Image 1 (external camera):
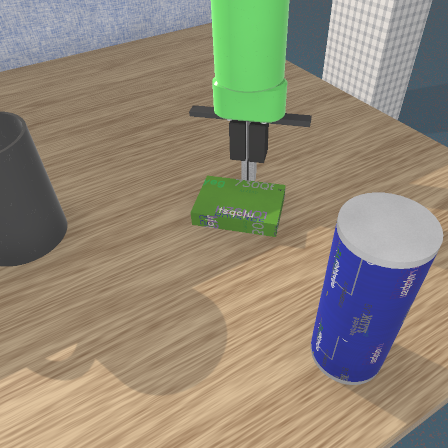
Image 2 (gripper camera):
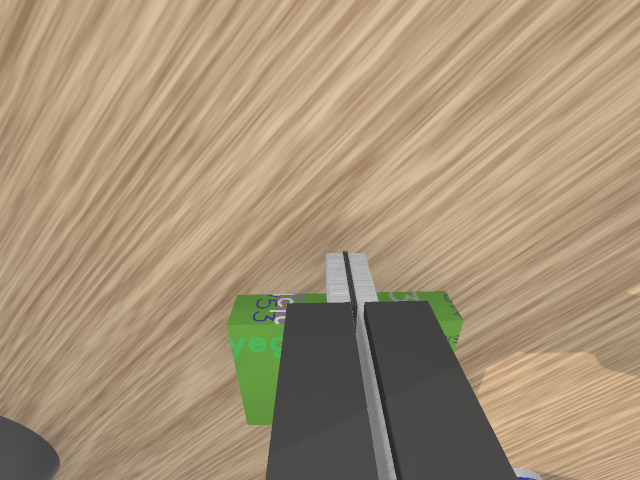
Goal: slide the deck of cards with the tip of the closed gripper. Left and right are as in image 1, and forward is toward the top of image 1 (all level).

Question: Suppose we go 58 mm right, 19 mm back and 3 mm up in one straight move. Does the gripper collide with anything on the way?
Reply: No.
